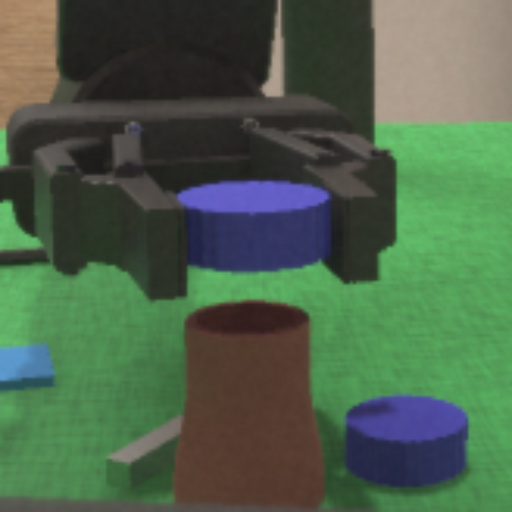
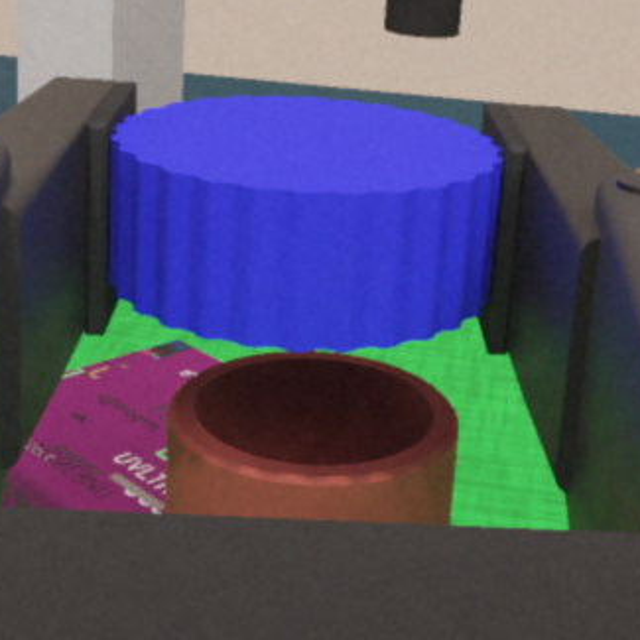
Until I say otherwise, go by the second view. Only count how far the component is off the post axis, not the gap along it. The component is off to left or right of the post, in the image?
Left

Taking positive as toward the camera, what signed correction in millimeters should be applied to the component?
-2.5 mm
